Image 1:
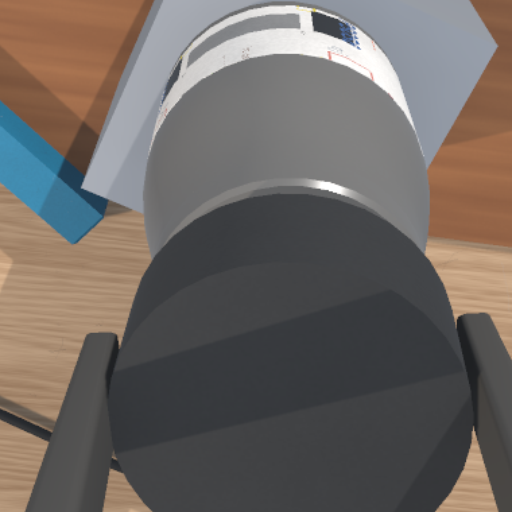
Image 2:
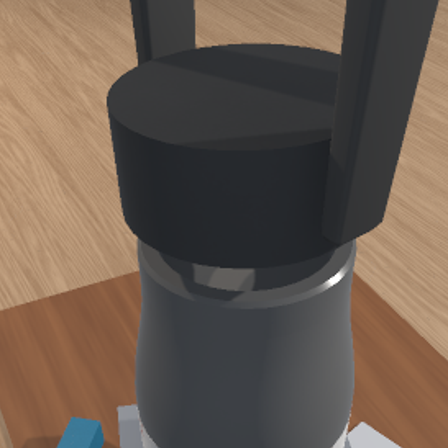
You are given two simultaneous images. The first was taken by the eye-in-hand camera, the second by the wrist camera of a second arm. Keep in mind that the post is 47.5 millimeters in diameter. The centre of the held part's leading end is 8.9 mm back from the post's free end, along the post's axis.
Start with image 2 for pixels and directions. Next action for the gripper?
It's lined up and straight, so push it straight on.
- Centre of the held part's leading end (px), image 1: (290, 340)
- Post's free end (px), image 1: (289, 311)
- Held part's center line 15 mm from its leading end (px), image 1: (289, 394)
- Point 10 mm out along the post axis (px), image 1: (290, 343)
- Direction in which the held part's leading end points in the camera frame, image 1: [0.07, -0.39, 0.92]
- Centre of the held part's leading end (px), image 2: (246, 199)
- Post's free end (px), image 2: (246, 235)
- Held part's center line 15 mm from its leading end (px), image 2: (246, 128)
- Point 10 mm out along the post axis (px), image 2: (246, 194)
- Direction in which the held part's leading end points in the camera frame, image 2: [0.04, 0.72, 0.69]
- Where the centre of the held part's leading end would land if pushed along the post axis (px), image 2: (245, 235)
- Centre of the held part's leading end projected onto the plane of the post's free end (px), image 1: (289, 311)
